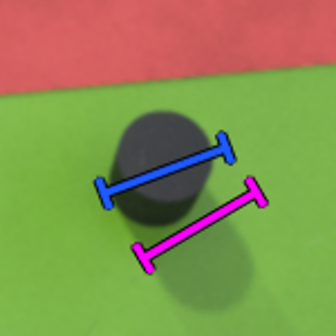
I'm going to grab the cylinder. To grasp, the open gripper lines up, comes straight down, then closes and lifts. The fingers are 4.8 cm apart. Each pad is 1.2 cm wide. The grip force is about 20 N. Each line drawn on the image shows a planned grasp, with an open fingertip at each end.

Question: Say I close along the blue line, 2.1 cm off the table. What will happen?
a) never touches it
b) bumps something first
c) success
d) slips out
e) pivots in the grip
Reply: c
